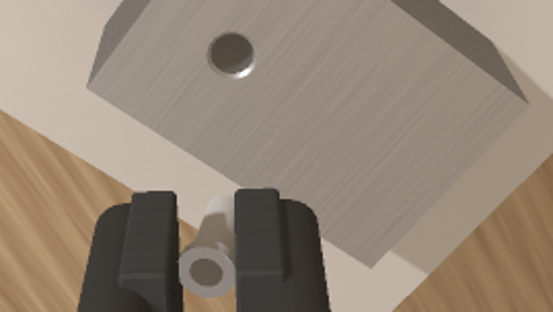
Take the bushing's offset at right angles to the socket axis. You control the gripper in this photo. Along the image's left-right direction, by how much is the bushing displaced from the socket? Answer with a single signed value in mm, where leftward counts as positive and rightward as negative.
+0.8 mm

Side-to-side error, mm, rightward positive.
-0.8 mm

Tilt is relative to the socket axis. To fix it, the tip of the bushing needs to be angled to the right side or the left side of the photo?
It needs to be angled to the left side.

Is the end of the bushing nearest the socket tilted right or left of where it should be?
right

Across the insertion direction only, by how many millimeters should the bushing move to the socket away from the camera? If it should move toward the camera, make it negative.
-15.4 mm

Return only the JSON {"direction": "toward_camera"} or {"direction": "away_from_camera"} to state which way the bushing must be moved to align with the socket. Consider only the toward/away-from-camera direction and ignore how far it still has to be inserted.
{"direction": "toward_camera"}

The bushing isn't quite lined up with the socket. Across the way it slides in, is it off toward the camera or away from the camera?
away
